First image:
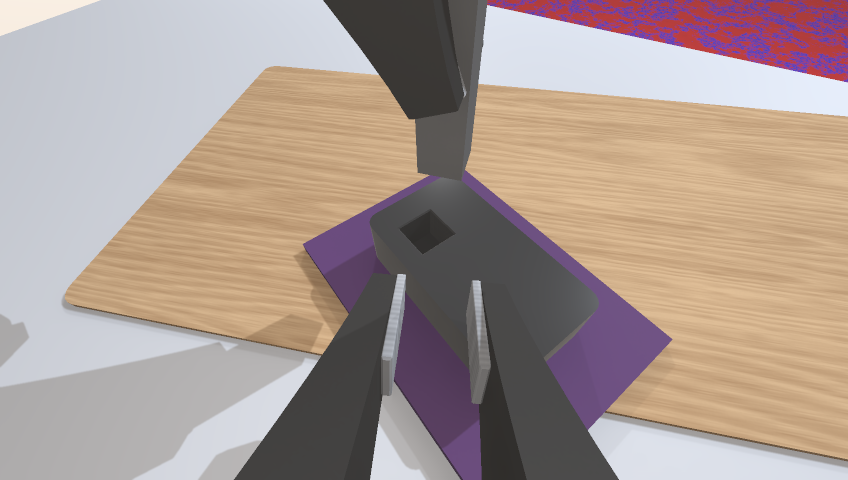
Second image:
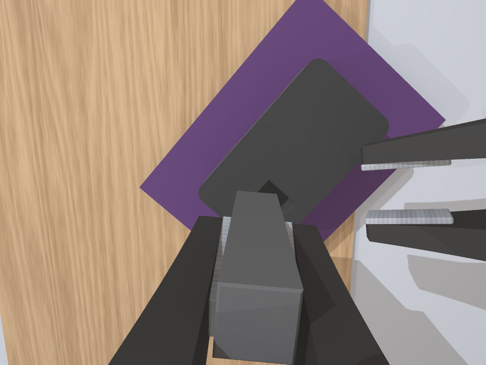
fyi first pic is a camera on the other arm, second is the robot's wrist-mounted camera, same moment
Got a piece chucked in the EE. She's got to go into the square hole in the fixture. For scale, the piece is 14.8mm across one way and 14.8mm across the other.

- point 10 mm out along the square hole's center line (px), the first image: [426, 214]
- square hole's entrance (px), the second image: [270, 204]
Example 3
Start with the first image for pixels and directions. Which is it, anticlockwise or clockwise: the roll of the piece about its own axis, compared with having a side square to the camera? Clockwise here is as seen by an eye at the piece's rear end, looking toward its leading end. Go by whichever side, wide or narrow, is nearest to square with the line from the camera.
clockwise
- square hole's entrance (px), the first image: [426, 230]
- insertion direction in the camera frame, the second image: [0.04, -0.20, 0.98]
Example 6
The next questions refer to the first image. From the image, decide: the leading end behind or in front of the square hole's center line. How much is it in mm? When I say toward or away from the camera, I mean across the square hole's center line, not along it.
behind, 6 mm
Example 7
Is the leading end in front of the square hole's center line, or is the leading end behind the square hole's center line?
behind
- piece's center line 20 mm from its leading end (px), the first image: [446, 111]
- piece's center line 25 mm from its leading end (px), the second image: [255, 233]
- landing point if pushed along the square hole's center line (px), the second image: [255, 192]
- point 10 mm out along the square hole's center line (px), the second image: [271, 210]
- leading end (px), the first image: [444, 163]
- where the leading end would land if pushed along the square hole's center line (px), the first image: [442, 220]
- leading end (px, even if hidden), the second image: [255, 211]
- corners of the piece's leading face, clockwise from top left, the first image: [430, 146], [468, 153], [460, 180], [419, 173]
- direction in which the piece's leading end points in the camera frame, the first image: [0.02, 0.59, 0.81]
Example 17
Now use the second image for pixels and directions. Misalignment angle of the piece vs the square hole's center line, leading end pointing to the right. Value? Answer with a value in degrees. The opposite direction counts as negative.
-1
